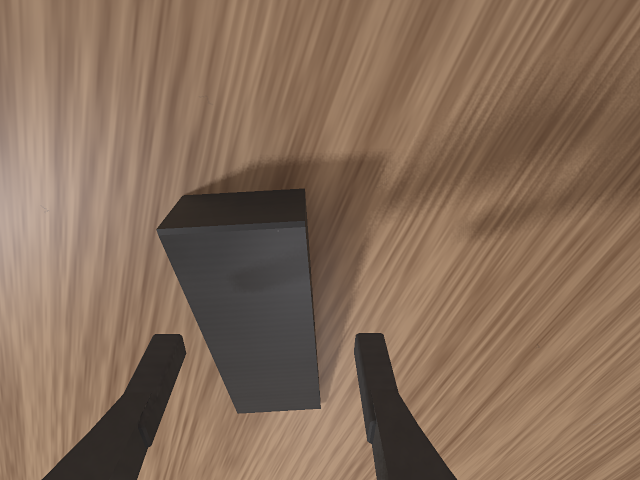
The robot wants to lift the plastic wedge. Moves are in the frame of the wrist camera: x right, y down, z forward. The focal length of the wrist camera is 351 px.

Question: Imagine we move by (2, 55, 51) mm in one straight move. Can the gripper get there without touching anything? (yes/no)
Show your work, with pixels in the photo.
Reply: Path of the gripper's tip: (270, 343) to (291, 434)
Height above the table: 38 mm to 22 mm
Nothing is in the way.
Answer: yes
